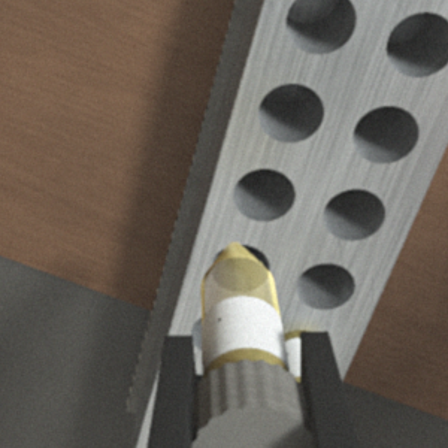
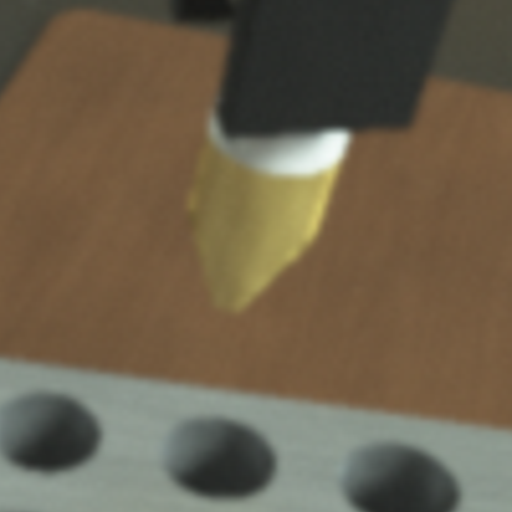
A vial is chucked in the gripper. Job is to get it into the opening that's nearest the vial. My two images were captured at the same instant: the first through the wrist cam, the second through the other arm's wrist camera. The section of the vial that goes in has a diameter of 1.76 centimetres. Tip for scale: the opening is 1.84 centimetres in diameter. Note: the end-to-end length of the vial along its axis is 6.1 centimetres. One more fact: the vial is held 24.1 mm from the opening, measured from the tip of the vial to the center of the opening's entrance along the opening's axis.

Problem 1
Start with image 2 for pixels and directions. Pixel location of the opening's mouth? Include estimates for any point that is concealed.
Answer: (217, 457)

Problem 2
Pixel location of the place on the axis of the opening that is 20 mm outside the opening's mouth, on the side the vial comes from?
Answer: (240, 364)

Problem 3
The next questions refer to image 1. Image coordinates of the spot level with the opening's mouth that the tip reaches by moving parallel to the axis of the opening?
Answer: (232, 198)

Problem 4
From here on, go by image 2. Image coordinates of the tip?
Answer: (227, 301)

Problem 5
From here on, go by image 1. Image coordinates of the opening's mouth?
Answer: (264, 195)

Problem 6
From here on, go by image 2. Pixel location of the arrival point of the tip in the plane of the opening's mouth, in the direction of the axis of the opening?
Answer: (201, 415)

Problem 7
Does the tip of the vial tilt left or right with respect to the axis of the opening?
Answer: left

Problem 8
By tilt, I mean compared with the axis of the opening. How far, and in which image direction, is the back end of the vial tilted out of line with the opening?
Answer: 3° to the right

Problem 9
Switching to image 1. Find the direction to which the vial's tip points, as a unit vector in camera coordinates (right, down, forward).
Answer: [0.00, -0.36, 0.93]

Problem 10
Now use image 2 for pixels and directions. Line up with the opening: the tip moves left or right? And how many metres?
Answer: right, 0.004 m

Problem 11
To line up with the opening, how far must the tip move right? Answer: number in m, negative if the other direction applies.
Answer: 0.004

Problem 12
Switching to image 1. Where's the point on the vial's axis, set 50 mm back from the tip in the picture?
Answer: (248, 403)

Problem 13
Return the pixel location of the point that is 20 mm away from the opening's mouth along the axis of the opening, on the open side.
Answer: (269, 236)

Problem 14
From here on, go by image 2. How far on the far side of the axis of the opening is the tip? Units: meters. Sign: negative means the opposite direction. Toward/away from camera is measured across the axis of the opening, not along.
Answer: 0.009

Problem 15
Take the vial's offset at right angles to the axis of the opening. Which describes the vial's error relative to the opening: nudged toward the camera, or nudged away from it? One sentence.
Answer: It's nudged away from the camera.

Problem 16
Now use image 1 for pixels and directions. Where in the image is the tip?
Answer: (233, 248)

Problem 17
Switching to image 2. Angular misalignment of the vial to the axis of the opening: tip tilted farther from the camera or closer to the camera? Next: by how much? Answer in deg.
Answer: farther, 1°

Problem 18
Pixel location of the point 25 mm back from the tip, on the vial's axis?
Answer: (267, 164)
